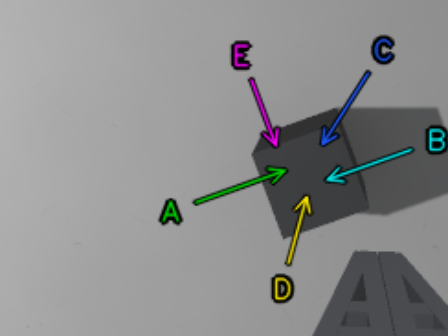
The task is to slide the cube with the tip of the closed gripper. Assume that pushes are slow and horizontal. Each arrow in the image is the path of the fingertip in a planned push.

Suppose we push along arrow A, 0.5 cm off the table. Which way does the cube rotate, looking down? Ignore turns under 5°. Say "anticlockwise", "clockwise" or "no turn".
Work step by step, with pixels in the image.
The push goes from [195, 202] to [284, 170].
In the image, it goes mostly right.
The center of mass is at [311, 169]. Projected to the push's height, it's at [312, 160].
The push's line passes through the center of mass.
Pushing right, through the center of mass, slides it with almost no turn.
Answer: no turn
